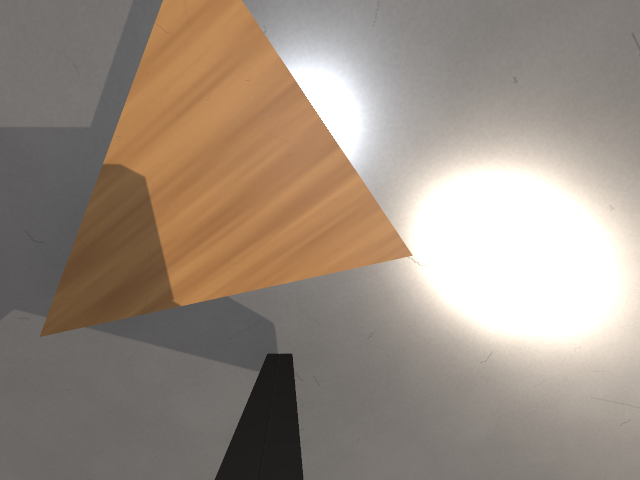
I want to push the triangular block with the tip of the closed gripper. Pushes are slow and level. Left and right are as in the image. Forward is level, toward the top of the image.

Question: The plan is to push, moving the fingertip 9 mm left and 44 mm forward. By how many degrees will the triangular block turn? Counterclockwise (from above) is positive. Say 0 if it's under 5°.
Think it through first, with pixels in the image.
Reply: The push goes from [282, 373] to [232, 218].
In the image, it goes mostly up.
The center of mass is at [220, 197].
The push's line passes through the center of mass.
Pushing up, through the center of mass, slides it with almost no turn.
Answer: 0
